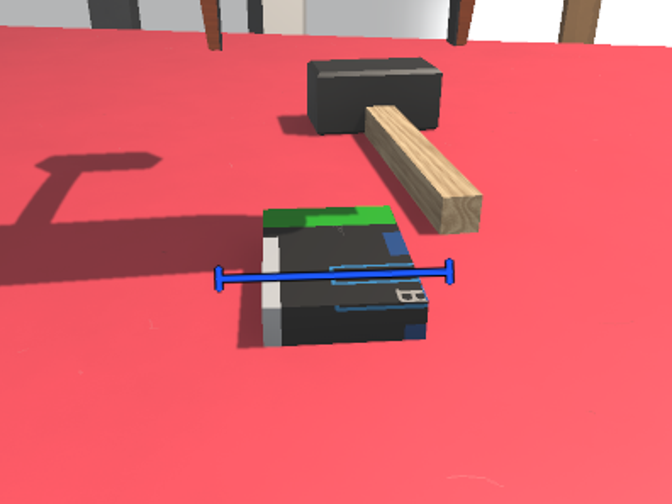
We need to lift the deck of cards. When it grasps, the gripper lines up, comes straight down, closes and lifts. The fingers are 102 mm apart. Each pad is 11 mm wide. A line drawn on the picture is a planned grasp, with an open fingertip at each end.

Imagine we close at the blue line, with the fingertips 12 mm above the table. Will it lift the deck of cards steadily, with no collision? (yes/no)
yes
